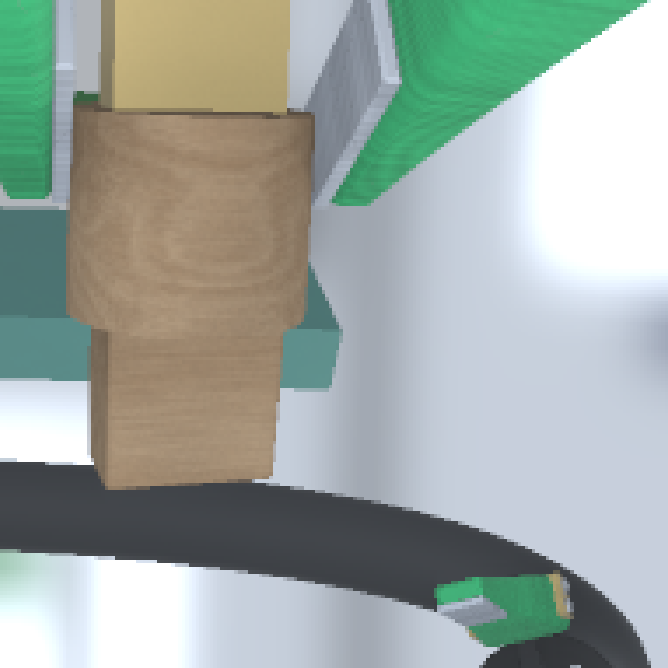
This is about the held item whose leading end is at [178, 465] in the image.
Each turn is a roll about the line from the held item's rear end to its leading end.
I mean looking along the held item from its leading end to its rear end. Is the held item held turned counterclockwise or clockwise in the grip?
Clockwise
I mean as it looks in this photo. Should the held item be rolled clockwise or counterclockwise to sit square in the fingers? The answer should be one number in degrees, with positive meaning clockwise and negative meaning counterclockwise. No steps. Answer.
9
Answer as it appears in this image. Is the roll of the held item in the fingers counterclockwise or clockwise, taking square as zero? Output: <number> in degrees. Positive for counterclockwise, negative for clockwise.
9
